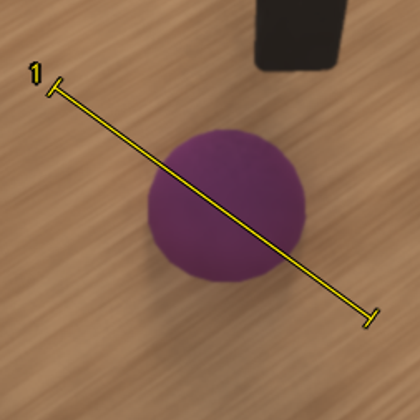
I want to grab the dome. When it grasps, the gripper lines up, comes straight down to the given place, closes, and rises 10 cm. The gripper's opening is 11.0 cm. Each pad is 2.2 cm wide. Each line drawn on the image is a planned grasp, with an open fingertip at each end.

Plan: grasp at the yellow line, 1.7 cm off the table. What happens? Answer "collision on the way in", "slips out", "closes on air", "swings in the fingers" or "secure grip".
slips out
